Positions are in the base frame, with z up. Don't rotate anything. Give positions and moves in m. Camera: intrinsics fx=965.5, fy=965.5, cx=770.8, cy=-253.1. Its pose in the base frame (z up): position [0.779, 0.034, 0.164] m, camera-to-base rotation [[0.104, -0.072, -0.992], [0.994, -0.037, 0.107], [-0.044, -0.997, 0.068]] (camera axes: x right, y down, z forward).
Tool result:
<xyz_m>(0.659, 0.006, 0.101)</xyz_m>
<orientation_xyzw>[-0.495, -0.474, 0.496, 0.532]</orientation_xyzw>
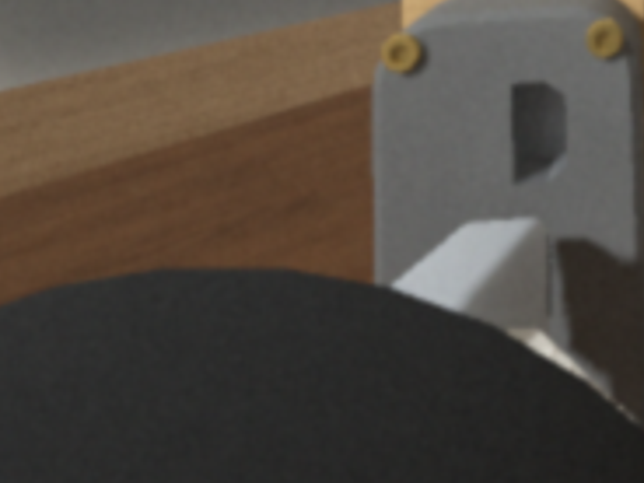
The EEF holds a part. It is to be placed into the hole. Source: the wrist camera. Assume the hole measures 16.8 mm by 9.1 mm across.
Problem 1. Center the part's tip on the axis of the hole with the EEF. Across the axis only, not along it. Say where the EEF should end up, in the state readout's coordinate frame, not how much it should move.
(0.659, 0.007, 0.119)
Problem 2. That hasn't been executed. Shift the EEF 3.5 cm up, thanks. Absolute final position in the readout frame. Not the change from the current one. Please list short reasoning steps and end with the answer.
Now at (0.659, 0.006, 0.101)
Move by (0.000, 0.000, 0.035)
x: 0.659 + 0.000 = 0.659
y: 0.006 + 0.000 = 0.006
z: 0.101 + 0.035 = 0.136
Answer: (0.659, 0.006, 0.136)
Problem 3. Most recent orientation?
[-0.495, -0.474, 0.496, 0.532]
